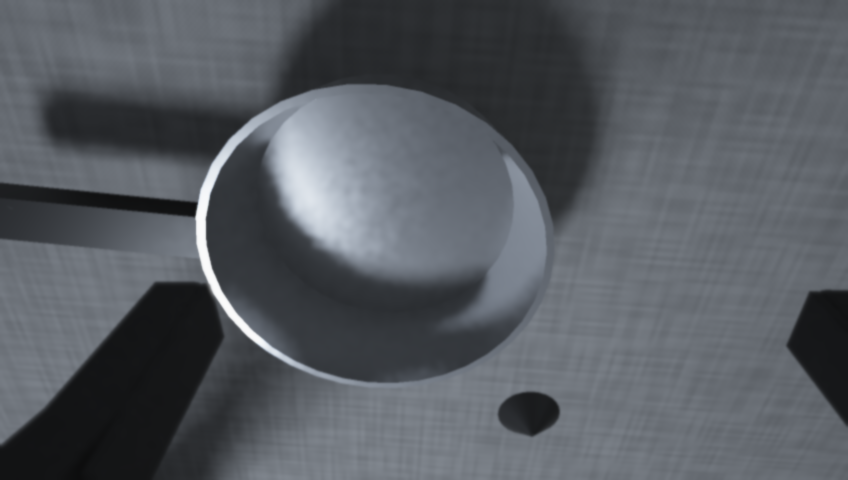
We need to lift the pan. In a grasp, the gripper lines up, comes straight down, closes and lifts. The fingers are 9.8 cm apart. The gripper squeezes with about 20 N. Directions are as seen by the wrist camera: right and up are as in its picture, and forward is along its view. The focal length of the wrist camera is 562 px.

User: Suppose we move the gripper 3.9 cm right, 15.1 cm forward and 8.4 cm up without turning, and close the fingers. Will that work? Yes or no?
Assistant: No

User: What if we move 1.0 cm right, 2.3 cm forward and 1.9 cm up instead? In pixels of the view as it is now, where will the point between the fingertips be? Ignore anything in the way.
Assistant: [533, 209]

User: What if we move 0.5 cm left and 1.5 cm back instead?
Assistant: [479, 328]

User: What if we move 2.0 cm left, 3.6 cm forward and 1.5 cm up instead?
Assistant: [395, 229]

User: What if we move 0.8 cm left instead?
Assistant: [452, 314]
